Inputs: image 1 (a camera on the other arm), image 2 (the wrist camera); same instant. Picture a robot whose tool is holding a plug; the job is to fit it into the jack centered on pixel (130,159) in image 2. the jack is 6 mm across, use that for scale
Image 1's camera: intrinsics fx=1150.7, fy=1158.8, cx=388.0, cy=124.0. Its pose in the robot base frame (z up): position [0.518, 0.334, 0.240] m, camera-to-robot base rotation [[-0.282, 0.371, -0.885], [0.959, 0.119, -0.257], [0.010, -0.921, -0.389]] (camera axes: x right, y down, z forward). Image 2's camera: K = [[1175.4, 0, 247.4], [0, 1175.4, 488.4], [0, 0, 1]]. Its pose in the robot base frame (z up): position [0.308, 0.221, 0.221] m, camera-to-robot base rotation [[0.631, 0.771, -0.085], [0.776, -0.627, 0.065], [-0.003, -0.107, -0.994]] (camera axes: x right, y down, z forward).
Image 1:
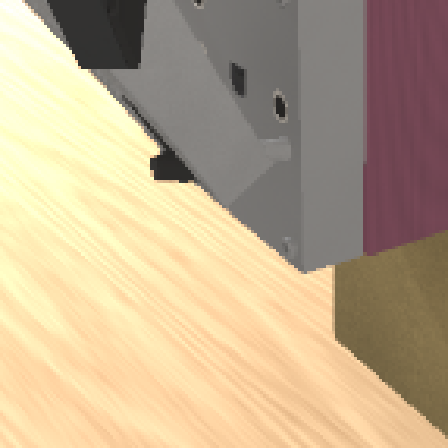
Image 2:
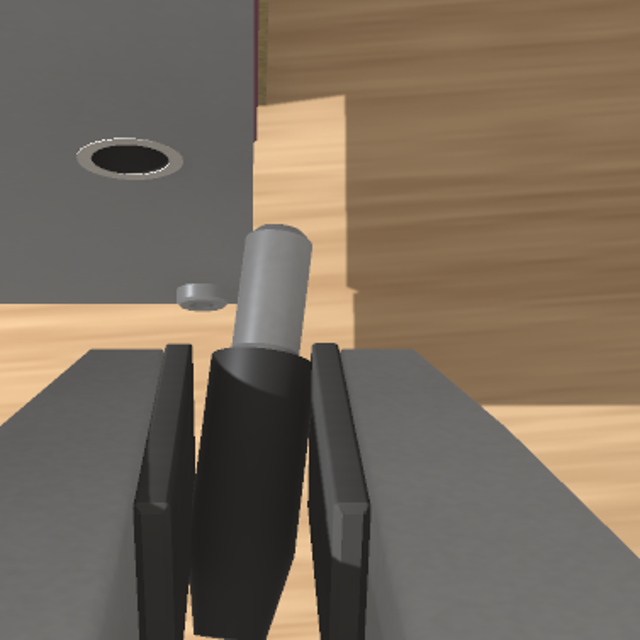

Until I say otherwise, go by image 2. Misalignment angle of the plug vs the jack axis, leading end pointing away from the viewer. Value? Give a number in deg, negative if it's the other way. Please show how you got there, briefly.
If it were straight, the plug would be seen about 72° from end-on
It's seen about 69° from end-on
Its back end leans 72 - 69 = 3° toward the viewer, so its leading end points away from the viewer
=> 3
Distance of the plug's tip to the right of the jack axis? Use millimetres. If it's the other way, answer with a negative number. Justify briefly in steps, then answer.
Leading end at [280, 232], jack at [130, 159]
Gap along the axis ≈ 4.0 mm
Pushed straight in, it lands at [280, 185]
Its miss has a component of 150.0 px to the right
Scale that way ≈ 12.54 px/mm
Offset = 150.0 / 12.54 = 12.0 mm
=> 12.0
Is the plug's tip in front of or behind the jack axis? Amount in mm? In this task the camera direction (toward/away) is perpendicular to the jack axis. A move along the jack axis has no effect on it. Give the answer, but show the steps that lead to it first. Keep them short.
Image 2: leading end at [280, 232], jack at [130, 159]
Image 1: leading end at [290, 147], jack at [280, 106]
Let g be the gap along the axis, d the offset away from image 2's camera, and s the offset to the right in image 2
s ≈ 12.0 mm
In image 2 it looks 5.3 mm out along the axis: 0.93 g + 0.37 d - 0.03 s = 5.3
In image 1 it looks 10.0 mm across the axis (down is positive): 0.89 d + 0.45 s = 10.0
Solving: g = 4.0 mm, d = 5.2 mm
=> 5.2 mm behind
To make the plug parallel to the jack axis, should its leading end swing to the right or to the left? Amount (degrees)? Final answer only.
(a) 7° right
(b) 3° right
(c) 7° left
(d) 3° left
c
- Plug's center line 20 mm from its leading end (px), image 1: [210, 160]
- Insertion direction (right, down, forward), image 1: [0.82, -0.21, 0.52]
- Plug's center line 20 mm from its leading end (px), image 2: [250, 472]
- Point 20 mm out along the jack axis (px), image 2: [127, 414]
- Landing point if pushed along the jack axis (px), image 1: [305, 144]
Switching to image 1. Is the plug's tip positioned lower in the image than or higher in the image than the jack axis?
Lower
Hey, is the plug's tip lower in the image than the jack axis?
Yes
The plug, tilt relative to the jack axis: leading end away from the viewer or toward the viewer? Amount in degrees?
5° toward
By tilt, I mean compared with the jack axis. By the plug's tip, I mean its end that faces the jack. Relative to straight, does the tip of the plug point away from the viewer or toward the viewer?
toward
